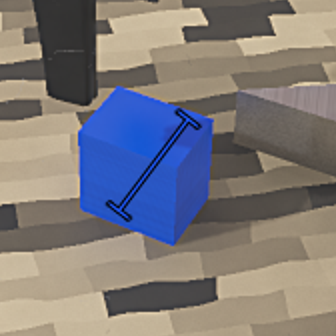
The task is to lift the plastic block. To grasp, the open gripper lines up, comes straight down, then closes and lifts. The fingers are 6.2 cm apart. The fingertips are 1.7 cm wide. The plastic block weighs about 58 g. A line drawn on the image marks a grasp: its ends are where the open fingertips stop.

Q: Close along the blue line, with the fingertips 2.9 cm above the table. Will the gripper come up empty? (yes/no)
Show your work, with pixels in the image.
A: Open fingertips: (118, 210) and (188, 119)
Way in: clear.
The fingers overlap it by 1.5 cm from their tips.
Width at the pads: 3.2 cm
Once gripped, the pads press on it head-on.
Weight: about 58 g
Center of mass: (145, 165), 0.6 cm horizontally from the middle of where it's gripped
The pads can hold that.
Answer: no
